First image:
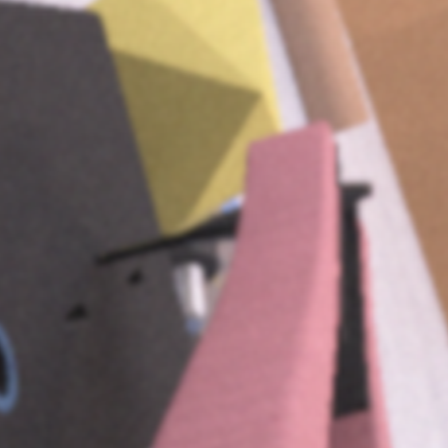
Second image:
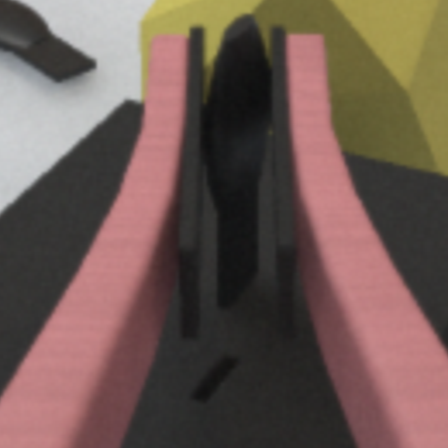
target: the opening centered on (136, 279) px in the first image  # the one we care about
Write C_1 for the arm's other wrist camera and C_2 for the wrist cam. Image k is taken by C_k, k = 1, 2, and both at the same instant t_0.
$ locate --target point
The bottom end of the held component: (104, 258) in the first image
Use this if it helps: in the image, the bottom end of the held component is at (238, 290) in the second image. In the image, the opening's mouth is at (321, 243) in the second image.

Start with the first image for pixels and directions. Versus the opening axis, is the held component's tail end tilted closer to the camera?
Yes
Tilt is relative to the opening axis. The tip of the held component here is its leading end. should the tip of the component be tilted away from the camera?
no
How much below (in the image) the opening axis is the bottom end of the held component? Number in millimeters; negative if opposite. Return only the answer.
-3.4
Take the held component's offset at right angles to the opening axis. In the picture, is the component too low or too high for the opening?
It's too high in the picture.
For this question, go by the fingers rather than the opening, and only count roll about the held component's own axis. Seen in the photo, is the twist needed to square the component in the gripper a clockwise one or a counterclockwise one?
It's a counterclockwise twist.
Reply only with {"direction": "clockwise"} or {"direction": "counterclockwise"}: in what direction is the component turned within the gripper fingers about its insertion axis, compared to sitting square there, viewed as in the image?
{"direction": "clockwise"}
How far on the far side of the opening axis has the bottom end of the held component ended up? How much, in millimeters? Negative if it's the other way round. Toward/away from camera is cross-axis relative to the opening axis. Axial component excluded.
-12.1
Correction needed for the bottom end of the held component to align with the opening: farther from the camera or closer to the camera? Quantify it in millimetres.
Farther, 12.1 mm
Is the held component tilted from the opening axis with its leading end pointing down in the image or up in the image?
Up
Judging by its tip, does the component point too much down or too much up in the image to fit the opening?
up
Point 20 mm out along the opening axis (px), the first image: (292, 233)
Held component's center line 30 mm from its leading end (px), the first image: (356, 192)
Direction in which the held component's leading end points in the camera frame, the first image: [-0.96, 0.27, 0.12]
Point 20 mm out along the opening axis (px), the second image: (324, 82)
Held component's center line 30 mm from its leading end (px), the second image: (238, 41)
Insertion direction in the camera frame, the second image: [-0.01, 0.94, 0.33]
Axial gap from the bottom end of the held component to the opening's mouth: 0.3 mm
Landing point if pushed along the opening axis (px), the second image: (238, 292)
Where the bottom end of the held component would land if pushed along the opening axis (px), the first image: (101, 258)
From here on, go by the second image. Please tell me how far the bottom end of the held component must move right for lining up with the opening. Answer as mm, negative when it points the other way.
8.7
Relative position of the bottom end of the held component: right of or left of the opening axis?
Left
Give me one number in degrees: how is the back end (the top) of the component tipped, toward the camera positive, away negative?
+3°
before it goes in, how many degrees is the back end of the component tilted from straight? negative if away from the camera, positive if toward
+3°
